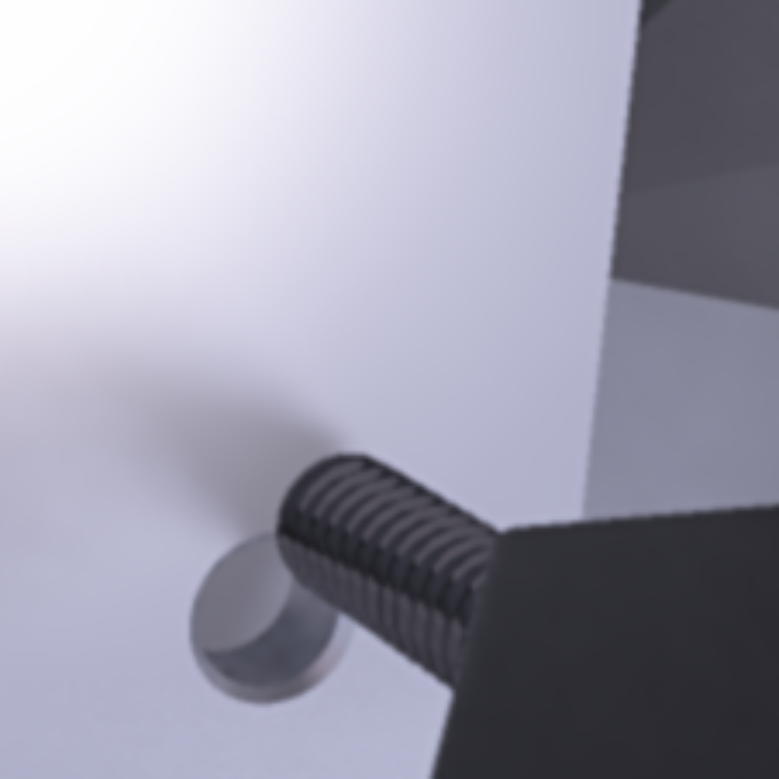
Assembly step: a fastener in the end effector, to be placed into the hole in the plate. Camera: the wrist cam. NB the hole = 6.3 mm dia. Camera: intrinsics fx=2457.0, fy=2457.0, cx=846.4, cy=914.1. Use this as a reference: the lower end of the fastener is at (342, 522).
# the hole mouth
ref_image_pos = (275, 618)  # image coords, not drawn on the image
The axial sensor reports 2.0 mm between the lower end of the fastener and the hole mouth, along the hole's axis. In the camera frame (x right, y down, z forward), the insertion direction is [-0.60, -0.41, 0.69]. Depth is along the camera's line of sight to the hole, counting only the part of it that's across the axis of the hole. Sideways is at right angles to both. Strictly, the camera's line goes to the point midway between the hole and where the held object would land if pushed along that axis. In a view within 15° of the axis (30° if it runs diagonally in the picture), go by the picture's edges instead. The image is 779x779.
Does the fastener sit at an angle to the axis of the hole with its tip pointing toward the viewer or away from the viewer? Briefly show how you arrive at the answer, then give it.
Tip at (342, 522)
10 mm back along its center line: (460, 599)
If it were straight, that would be at (468, 604)
The difference has a component of 9.1 px toward the viewer
At about 22.8 px/mm, that's 9.1 / 22.8 = 0.4 mm
Its back end leans asin(0.4 / 10) = 2° that way, so its tip points away from the viewer
Answer: away

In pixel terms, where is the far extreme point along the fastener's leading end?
(394, 560)

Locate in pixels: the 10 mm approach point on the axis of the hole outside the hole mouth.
(393, 705)

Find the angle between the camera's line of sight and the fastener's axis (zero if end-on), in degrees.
30°

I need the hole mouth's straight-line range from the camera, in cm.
10.2 cm

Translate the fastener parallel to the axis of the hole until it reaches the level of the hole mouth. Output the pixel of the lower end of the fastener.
(319, 507)
